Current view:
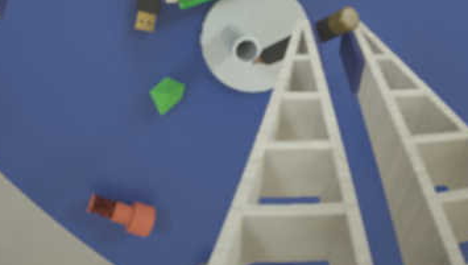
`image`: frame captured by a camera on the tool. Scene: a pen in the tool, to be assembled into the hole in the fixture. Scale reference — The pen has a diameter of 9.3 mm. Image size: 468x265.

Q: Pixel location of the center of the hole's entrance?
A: (246, 50)
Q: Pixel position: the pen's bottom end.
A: (252, 63)
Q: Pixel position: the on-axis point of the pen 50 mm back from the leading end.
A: (296, 43)
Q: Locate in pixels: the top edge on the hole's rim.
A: (246, 40)
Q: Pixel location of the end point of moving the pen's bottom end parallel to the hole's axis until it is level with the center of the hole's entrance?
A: (247, 57)
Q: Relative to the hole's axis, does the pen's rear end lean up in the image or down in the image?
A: up
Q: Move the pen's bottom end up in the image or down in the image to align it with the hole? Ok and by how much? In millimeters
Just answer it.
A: up, 3.8 mm
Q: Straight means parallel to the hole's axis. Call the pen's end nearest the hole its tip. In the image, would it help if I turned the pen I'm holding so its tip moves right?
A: Yes
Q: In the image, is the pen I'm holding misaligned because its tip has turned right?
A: No
